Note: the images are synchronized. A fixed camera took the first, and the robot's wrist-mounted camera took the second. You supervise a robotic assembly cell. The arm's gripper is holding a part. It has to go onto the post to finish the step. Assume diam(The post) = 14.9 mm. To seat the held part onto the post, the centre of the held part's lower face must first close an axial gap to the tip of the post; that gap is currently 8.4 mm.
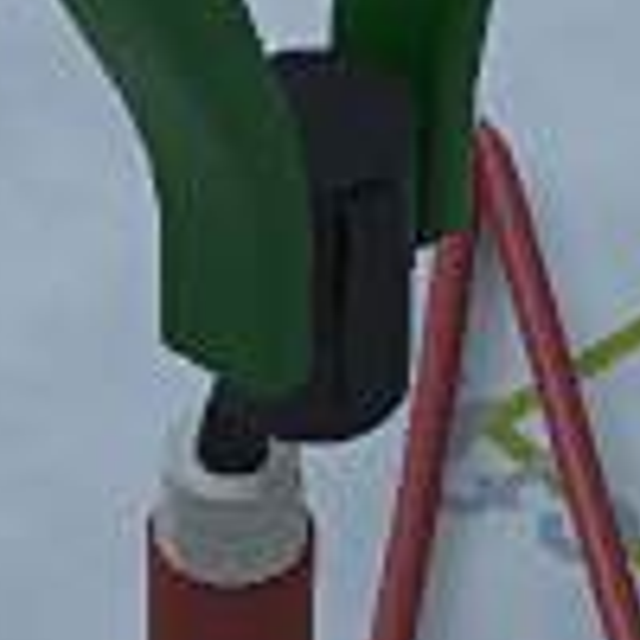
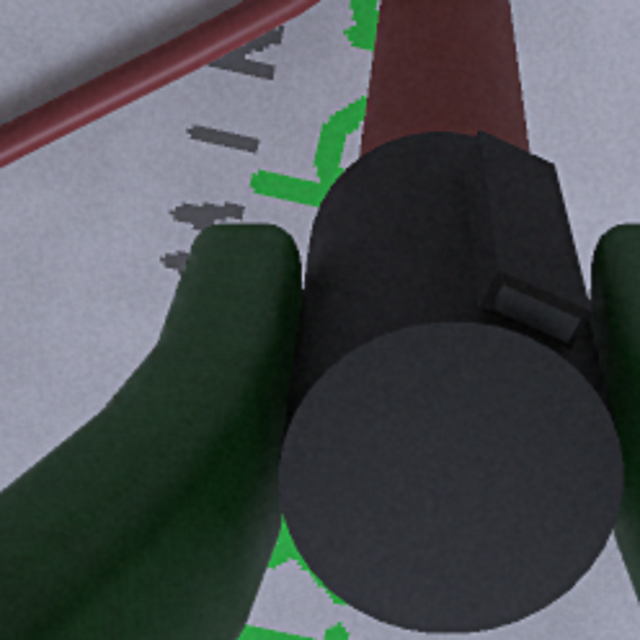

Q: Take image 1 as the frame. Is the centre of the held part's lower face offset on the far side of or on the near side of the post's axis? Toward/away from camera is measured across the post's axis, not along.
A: near side

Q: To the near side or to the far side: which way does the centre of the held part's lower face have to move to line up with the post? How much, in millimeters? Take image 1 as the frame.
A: far side, 5.1 mm

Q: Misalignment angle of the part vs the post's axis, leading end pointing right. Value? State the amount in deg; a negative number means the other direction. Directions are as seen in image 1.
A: 0

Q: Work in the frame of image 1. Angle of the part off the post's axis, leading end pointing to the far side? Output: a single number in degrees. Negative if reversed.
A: 2

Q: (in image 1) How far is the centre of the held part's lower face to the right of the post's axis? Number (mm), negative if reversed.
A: 7.6

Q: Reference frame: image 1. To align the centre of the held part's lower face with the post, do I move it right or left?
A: left
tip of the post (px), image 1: [232, 396]
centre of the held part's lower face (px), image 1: [311, 374]
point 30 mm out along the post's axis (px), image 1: [233, 171]
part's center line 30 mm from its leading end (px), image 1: [315, 150]
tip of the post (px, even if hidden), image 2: [444, 324]
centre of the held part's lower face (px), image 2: [439, 254]
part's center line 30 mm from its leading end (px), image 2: [449, 446]
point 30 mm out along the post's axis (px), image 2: [444, 521]
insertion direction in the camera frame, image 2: [0.00, -0.27, 0.96]
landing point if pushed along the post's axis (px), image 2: [439, 213]
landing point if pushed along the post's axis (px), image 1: [310, 435]

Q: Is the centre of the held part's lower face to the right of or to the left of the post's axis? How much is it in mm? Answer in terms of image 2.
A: left, 0.4 mm
